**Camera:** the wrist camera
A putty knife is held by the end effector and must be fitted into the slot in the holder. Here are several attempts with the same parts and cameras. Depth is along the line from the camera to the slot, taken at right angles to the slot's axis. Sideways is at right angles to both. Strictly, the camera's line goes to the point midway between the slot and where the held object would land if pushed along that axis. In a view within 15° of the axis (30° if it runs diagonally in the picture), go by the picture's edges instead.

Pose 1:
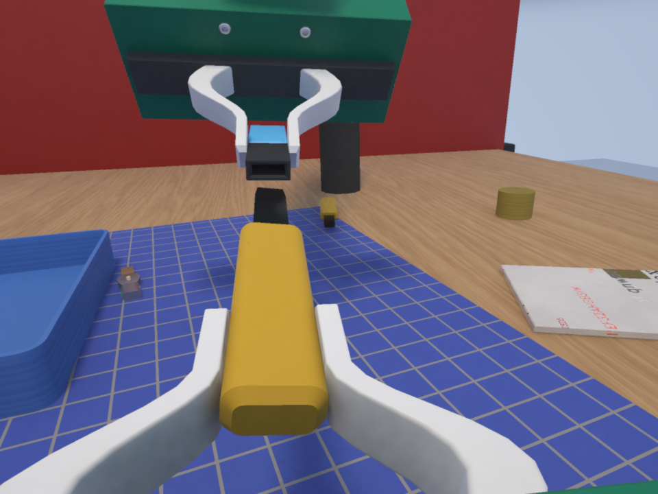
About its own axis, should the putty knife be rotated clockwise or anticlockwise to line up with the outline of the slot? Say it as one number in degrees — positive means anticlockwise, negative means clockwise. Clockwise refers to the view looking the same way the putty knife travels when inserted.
5
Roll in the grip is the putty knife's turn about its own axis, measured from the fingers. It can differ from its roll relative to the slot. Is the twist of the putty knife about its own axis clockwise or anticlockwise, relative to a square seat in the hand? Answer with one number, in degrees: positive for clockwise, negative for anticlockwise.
5
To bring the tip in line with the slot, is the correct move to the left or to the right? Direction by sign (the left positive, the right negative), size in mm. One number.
0.5
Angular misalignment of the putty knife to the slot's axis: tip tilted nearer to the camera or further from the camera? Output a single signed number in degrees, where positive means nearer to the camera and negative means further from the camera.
0
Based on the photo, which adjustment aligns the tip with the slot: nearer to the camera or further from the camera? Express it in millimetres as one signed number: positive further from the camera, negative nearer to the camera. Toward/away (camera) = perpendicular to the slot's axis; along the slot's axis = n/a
-4.5
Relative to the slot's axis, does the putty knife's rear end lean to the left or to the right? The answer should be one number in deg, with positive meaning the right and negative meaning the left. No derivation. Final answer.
0
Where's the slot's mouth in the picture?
[268, 170]
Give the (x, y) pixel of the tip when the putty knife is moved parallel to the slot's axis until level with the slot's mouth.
[269, 182]

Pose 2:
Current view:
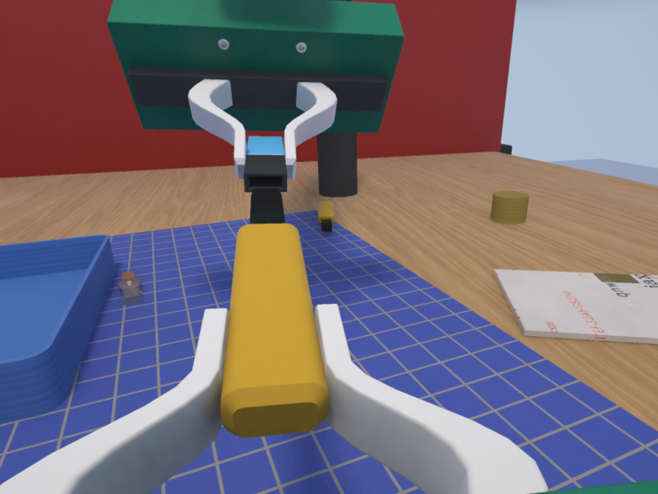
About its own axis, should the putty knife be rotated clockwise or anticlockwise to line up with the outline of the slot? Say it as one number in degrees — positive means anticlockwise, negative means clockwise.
0
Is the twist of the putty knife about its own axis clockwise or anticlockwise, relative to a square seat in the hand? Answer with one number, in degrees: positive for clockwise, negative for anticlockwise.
0
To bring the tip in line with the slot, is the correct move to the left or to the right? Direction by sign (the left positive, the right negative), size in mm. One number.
0.1
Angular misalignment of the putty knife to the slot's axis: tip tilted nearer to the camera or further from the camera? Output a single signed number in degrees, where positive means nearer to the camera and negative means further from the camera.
0
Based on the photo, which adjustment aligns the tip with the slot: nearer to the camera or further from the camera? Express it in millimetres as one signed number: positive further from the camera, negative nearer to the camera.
1.7
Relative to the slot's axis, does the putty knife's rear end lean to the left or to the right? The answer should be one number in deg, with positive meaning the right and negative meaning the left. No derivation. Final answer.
1
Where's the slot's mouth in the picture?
[265, 182]
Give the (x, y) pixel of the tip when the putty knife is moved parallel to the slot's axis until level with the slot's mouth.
[266, 178]

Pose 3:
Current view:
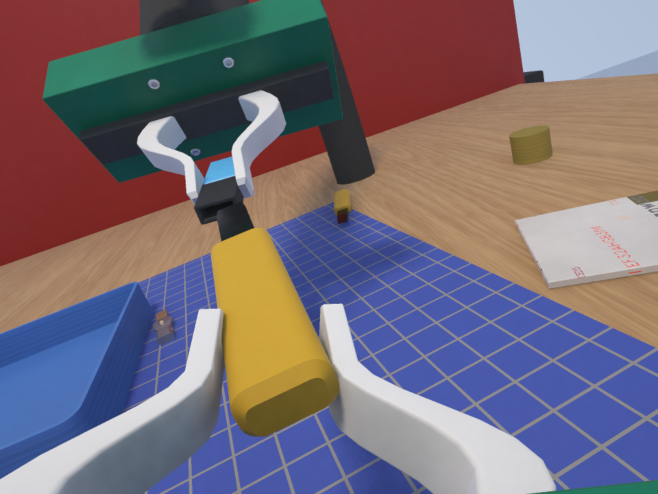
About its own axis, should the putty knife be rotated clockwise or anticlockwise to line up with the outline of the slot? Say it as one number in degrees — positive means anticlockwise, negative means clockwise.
-3
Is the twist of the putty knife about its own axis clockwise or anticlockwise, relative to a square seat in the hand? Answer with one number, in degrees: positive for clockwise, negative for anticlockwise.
-20
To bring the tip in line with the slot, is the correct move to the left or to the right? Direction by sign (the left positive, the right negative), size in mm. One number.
4.0
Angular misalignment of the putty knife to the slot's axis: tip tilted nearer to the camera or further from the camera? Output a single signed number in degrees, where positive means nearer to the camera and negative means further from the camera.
-7
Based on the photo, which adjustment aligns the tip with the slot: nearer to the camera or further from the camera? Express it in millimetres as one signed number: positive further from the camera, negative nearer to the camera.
6.7
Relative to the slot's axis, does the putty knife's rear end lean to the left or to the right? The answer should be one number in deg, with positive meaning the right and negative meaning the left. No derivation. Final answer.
8
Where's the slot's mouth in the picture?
[218, 210]
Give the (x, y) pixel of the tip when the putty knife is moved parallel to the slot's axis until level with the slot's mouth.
[232, 197]

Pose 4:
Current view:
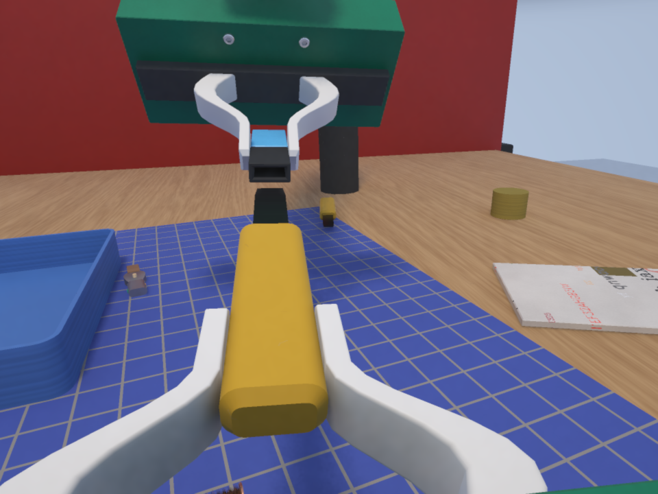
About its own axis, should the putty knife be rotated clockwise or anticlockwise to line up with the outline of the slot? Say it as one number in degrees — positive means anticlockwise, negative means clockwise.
0
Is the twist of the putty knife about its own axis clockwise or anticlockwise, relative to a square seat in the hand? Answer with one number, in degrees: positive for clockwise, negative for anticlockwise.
0
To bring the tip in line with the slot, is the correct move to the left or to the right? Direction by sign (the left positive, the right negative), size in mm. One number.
0.0
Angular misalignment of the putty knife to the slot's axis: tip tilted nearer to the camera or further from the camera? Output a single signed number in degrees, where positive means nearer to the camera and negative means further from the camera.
0
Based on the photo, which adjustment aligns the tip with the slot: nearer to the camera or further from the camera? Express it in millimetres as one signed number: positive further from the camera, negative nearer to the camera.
0.0
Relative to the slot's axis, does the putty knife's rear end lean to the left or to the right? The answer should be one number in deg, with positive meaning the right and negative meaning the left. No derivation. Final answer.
0
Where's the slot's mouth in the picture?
[269, 173]
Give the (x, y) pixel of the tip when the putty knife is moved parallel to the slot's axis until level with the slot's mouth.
[269, 173]

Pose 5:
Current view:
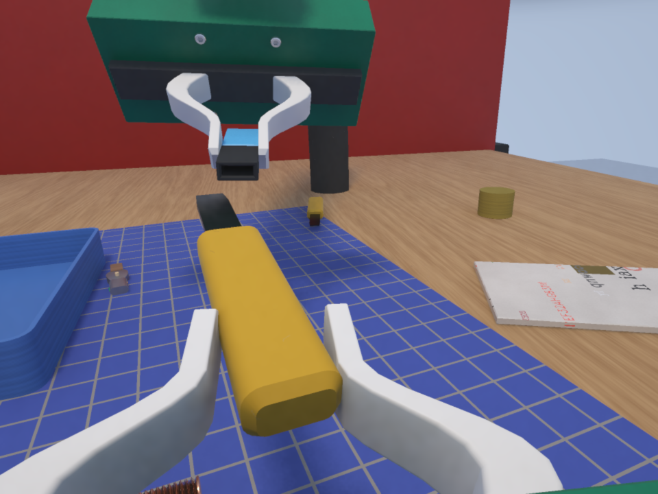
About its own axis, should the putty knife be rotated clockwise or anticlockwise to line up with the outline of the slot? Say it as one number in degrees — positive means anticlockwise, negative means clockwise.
0
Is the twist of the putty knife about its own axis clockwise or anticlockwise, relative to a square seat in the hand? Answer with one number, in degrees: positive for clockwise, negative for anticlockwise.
0
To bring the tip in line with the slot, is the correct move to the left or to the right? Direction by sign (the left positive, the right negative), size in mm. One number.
-7.7
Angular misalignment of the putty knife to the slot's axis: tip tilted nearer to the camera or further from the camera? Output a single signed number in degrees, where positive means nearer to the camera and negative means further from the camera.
-5
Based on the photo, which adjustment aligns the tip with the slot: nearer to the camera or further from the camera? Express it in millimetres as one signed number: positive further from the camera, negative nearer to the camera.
-3.1
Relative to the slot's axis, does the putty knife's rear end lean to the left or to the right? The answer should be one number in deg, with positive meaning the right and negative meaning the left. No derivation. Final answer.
13
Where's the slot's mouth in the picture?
[237, 171]
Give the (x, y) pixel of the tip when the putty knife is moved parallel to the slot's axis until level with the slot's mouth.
[216, 173]

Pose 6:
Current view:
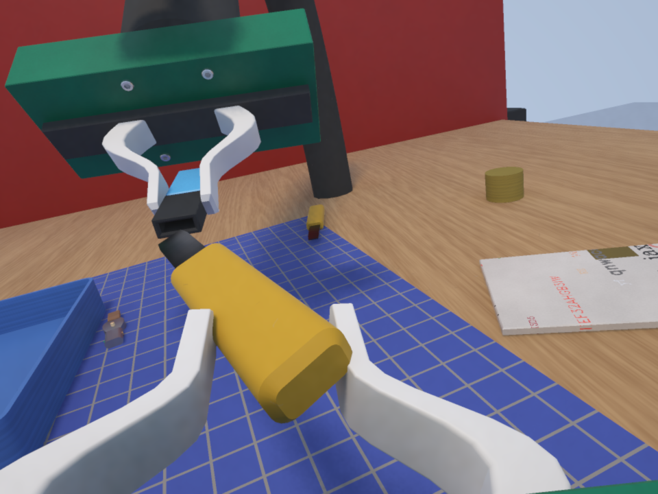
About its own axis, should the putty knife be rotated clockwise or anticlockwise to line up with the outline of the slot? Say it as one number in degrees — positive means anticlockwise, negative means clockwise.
-17
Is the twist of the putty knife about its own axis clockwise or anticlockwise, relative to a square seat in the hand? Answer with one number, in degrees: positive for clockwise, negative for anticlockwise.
-29
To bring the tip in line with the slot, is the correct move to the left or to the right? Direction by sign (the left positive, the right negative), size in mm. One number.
-0.5
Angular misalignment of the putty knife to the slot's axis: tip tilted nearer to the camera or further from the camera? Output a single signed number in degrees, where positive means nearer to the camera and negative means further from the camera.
-22
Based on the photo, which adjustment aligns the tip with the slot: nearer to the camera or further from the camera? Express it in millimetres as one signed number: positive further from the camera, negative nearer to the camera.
0.2
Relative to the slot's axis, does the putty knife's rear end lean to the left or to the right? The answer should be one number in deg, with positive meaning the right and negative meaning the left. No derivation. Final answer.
16
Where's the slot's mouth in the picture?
[176, 226]
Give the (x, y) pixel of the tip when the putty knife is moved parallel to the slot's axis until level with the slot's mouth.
[175, 225]

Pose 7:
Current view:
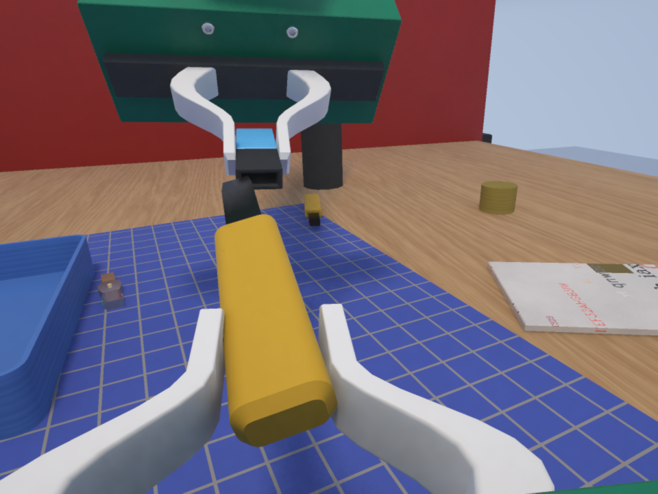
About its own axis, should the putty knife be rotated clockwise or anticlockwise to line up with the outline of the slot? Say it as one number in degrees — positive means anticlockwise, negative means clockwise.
-14
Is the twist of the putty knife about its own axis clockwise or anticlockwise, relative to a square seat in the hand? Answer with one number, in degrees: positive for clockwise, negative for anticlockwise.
-14
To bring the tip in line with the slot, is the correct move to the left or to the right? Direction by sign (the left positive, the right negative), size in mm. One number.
-8.3
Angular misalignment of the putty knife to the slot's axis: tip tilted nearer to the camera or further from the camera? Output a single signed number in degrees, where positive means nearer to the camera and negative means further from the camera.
2
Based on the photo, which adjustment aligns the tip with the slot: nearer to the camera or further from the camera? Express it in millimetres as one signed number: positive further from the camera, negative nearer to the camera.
0.2
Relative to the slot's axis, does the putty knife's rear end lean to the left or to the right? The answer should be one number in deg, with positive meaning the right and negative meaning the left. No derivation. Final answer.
5
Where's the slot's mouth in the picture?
[259, 179]
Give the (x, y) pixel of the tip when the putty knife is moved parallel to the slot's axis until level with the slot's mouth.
[235, 179]

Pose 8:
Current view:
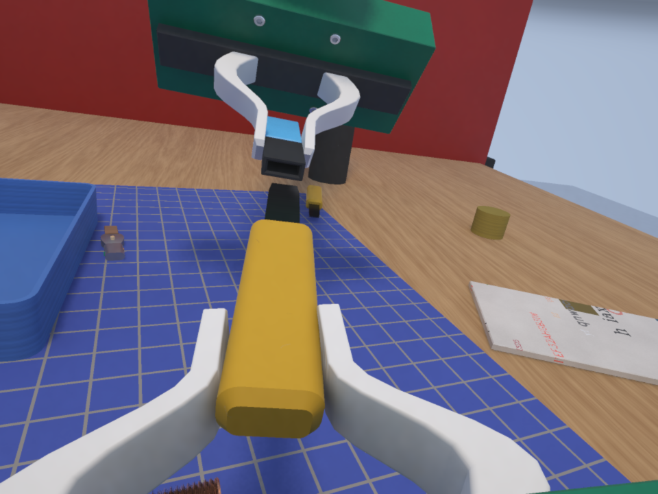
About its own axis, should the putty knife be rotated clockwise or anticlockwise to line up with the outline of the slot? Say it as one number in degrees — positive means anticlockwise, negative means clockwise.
-3
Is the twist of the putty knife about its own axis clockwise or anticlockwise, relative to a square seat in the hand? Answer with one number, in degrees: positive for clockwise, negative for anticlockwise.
6
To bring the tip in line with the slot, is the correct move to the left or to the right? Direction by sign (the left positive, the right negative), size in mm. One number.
0.0
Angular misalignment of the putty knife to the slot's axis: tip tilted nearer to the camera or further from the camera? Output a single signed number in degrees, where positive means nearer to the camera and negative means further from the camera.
-3
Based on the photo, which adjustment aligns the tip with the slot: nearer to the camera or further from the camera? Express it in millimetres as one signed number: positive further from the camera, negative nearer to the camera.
0.0
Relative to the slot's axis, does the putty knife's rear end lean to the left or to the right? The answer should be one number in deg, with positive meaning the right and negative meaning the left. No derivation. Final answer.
-3
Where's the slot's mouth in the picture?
[283, 168]
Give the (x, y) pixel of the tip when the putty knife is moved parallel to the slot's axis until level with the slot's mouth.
[283, 168]
